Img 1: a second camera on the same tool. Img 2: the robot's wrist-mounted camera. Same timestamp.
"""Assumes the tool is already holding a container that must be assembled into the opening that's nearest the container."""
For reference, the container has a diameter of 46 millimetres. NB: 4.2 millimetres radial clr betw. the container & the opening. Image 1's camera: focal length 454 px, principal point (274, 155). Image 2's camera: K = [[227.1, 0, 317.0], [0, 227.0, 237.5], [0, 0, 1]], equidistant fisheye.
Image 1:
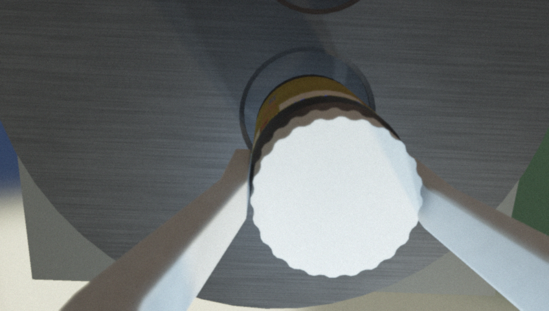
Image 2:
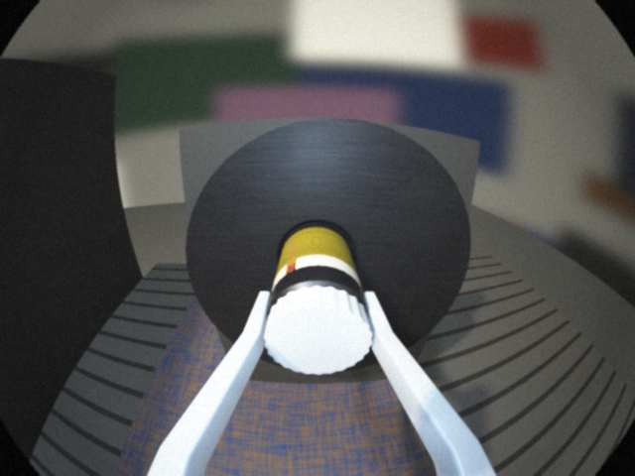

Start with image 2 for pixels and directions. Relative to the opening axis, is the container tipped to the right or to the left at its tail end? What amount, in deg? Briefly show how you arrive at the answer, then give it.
Leading end at (315, 252)
50 mm back along its center line: (317, 296)
If it were straight, that would be at (317, 296)
The difference has a component of 0.1 px to the left
At about 1.94 px/mm, that's 0.1 / 1.94 = 0.1 mm
Its tail end leans asin(0.1 / 50) = 0° that way
Answer: 0°
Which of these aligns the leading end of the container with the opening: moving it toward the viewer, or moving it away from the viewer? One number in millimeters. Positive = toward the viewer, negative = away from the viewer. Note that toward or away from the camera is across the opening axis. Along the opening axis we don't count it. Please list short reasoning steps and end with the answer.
Image 2: leading end at (315, 252), opening at (317, 258)
Image 1: leading end at (309, 127), opening at (307, 116)
Let g be the gap along the axis, d the offset away from image 2's camera, and s the offset to the right in image 2
s ≈ -0.8 mm
In image 2 it looks -4.2 mm out along the axis: 0.48 g + 0.88 d = -4.2
In image 1 it looks 4.7 mm out along the axis: 0.22 g - 0.9 d - 0.37 s = 4.7
Solving: g = 0.2 mm, d = -4.9 mm
Answer: -4.9
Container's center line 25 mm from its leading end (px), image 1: (314, 142)
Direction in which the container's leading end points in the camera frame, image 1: [-0.01, -0.28, 0.96]
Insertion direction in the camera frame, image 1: [-0.01, -0.28, 0.96]
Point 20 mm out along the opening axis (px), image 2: (317, 273)
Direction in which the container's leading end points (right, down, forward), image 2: [-0.02, -0.40, 0.92]
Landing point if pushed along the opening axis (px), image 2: (315, 252)
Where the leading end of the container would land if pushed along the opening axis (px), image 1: (309, 127)
